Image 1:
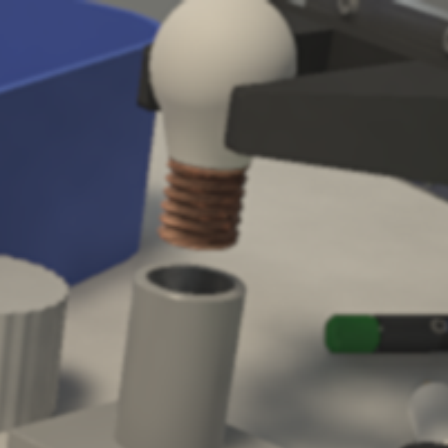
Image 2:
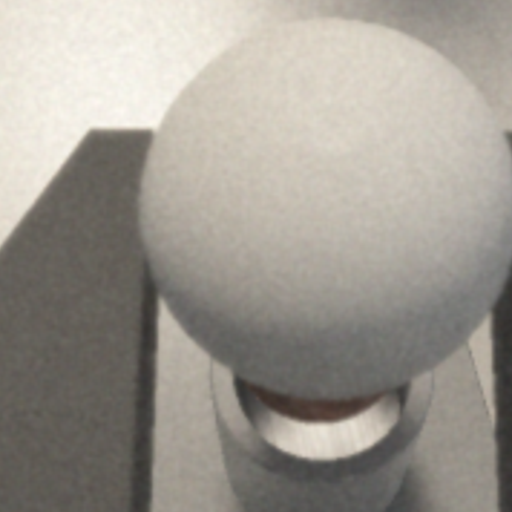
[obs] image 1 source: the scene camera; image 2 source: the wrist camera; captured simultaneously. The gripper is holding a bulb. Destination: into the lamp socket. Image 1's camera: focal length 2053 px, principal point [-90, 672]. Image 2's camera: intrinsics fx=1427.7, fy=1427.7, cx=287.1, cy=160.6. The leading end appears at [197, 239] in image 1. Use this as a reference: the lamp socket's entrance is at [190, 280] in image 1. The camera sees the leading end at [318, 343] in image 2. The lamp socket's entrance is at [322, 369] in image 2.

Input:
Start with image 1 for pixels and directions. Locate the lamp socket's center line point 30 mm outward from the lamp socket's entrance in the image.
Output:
[211, 135]

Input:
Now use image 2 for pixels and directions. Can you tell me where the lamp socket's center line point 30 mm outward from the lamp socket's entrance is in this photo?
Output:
[330, 272]

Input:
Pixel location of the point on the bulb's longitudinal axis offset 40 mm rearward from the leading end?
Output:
[330, 182]

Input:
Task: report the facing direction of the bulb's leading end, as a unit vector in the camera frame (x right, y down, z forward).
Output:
[0.00, 0.41, 0.91]

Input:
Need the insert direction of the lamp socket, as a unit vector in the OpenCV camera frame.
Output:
[0.00, 0.40, 0.91]

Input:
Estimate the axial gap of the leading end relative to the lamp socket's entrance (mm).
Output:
9 mm

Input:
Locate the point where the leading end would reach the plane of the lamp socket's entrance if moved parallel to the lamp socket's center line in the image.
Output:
[316, 368]

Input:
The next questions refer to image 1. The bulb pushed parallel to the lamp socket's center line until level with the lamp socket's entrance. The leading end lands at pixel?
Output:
[191, 281]

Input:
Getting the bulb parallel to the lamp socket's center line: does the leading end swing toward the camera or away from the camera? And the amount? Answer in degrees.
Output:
0°

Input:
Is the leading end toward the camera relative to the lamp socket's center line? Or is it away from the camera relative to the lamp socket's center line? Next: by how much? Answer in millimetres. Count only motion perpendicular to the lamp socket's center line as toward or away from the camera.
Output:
toward, 1 mm
